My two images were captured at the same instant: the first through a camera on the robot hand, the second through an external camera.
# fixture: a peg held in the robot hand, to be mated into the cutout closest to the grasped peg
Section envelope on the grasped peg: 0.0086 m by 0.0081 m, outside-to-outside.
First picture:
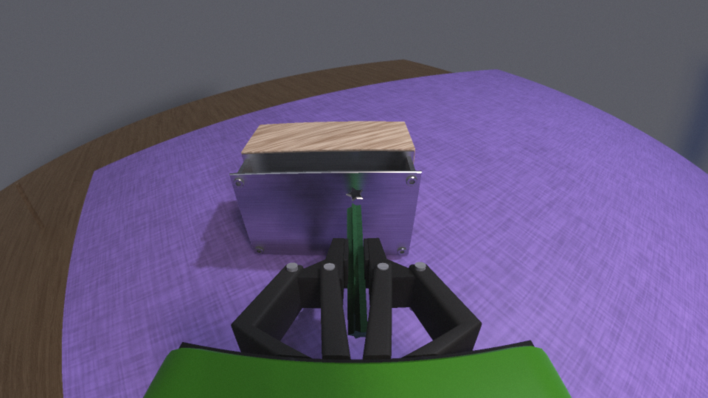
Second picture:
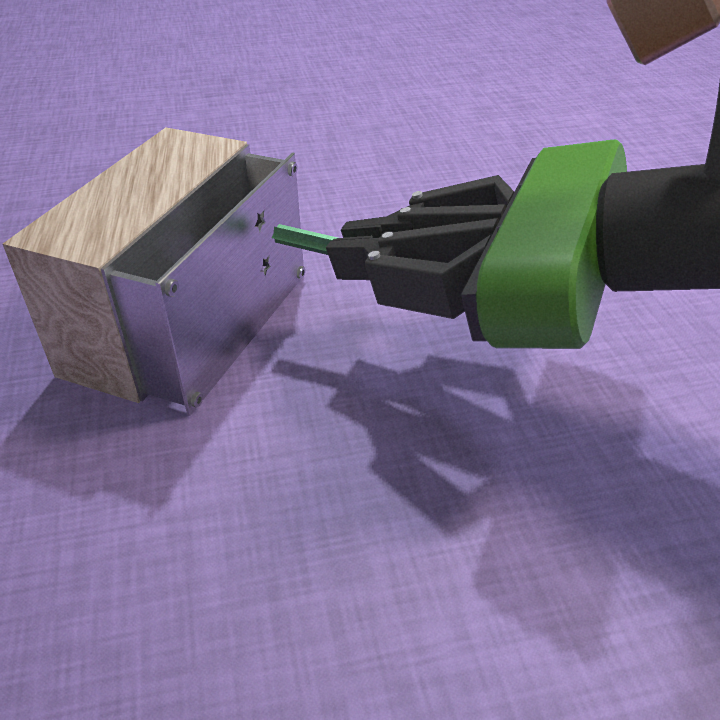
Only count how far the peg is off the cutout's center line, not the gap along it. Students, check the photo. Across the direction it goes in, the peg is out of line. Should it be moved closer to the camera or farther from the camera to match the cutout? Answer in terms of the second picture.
Closer
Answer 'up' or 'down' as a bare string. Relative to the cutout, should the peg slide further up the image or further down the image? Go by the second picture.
up
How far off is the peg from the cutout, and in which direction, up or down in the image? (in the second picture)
3.9 mm down
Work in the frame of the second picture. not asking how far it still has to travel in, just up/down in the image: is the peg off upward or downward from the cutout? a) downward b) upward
a
